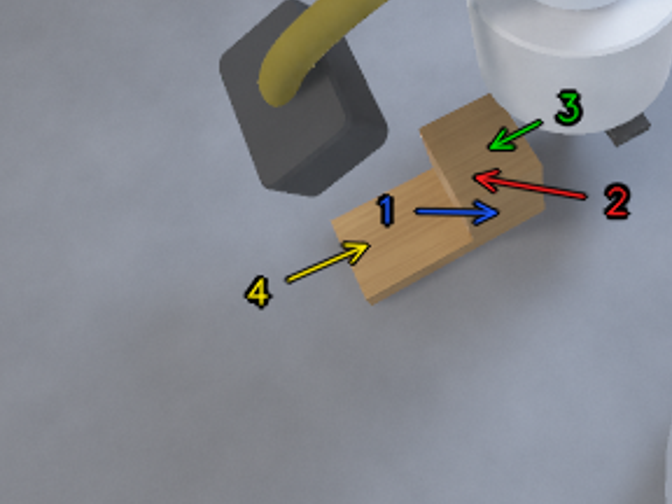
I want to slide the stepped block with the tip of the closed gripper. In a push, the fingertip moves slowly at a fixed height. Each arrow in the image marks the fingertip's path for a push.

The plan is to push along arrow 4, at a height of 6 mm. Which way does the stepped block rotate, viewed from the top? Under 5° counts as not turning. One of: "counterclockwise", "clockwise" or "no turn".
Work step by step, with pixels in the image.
The push goes from (288, 279) to (365, 245).
In the image, it goes mostly right.
The center of mass is at (465, 186). Projected to the push's height, it's at (469, 198).
The push's line passes through the center of mass.
Pushing right, through the center of mass, slides it with almost no turn.
Answer: no turn
